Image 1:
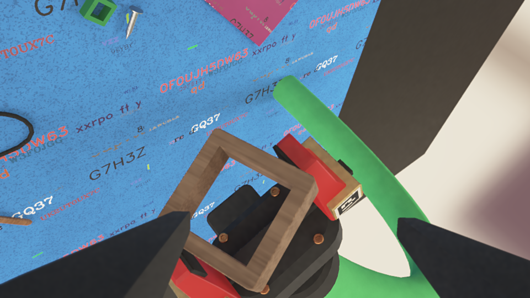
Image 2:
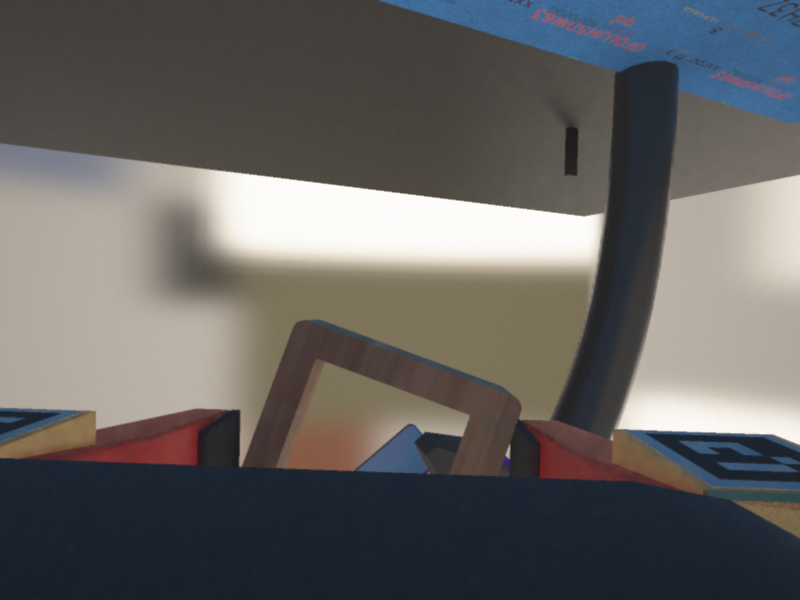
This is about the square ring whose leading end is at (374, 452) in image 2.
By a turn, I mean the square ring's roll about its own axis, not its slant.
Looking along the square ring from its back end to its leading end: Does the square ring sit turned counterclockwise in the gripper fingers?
no

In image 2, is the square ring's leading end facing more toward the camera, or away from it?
away

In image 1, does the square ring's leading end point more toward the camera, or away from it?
toward

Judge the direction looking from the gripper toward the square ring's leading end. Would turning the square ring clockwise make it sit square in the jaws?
no
